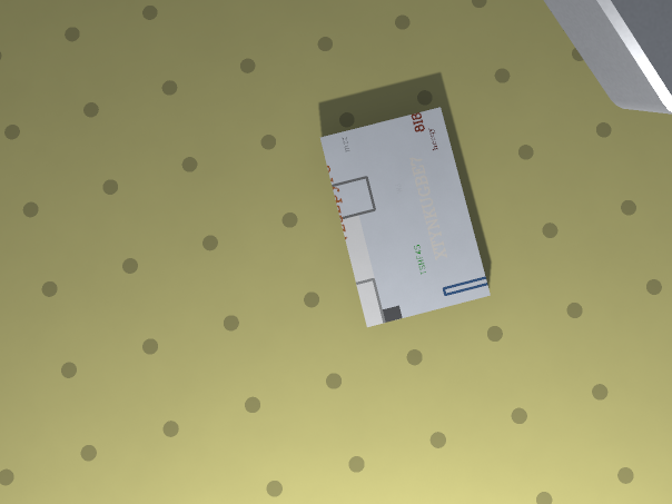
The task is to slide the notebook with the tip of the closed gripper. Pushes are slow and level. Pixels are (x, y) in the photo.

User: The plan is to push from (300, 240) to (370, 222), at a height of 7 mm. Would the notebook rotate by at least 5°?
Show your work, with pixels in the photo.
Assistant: In the photo, it goes mostly right.
The center of mass is at (404, 216).
The push's line passes through the center of mass.
Pushing right, through the center of mass, slides it with almost no turn.
Answer: No
